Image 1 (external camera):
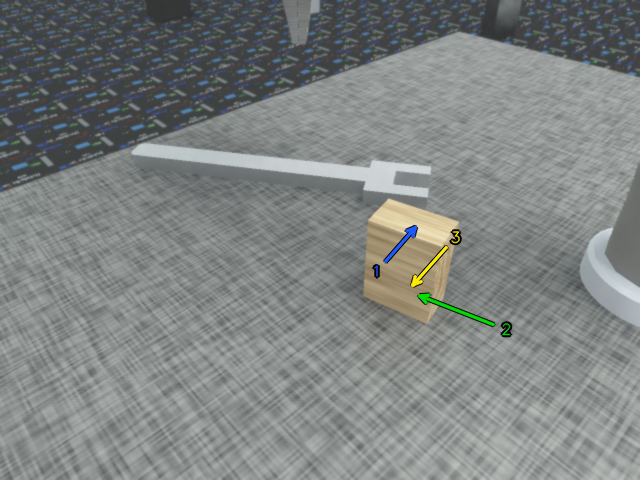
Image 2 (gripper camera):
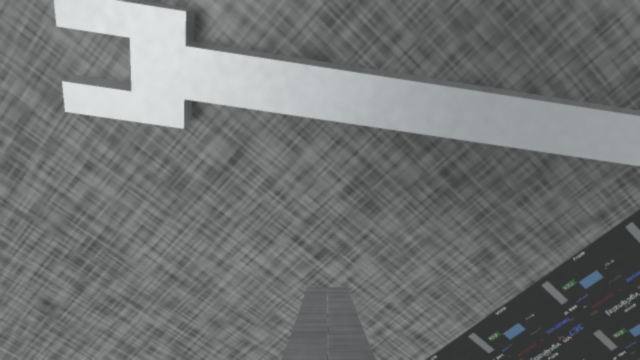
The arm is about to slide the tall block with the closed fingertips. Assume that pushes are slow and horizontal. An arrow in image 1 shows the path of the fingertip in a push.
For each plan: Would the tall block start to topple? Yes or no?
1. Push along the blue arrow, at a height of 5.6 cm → Yes
